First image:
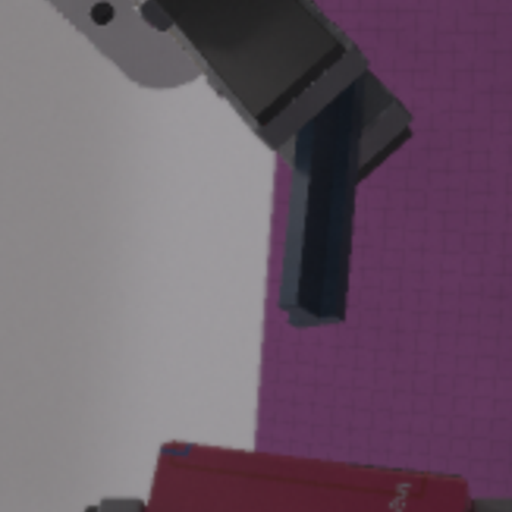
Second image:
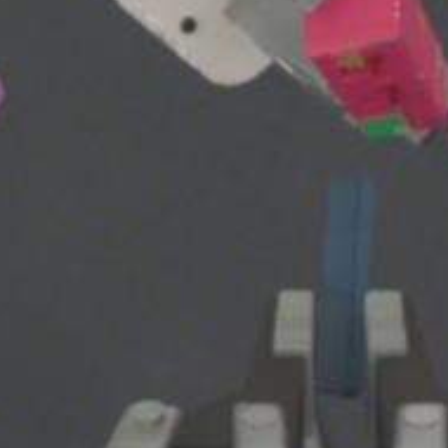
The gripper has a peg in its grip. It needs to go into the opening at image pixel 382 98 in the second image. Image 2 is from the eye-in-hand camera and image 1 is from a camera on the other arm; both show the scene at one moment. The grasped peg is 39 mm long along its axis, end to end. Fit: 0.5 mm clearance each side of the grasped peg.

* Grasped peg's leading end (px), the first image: [304, 316]
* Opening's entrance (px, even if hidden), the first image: [335, 477]
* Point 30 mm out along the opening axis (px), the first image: [371, 268]
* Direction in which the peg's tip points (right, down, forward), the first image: [-0.09, 0.89, -0.45]
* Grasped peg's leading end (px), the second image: [350, 183]
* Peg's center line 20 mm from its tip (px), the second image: [343, 286]
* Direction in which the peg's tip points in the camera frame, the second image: [0.07, -0.82, 0.56]
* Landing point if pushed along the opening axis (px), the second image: [349, 86]
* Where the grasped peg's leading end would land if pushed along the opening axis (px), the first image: [276, 460]
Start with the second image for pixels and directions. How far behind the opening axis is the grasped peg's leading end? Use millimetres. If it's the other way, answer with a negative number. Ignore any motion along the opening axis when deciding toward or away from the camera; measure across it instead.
-5.3
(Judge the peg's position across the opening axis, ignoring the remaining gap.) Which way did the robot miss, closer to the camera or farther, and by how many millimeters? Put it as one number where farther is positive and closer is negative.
-5.3 mm
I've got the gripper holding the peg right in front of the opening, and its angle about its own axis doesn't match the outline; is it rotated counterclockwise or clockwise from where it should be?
It's rotated 25° clockwise from where it should be.
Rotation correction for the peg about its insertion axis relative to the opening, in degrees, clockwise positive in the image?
-25
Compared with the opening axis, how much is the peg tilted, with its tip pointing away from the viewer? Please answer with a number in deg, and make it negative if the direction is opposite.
3
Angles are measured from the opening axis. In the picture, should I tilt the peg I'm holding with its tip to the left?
Yes
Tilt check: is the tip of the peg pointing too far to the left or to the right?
right
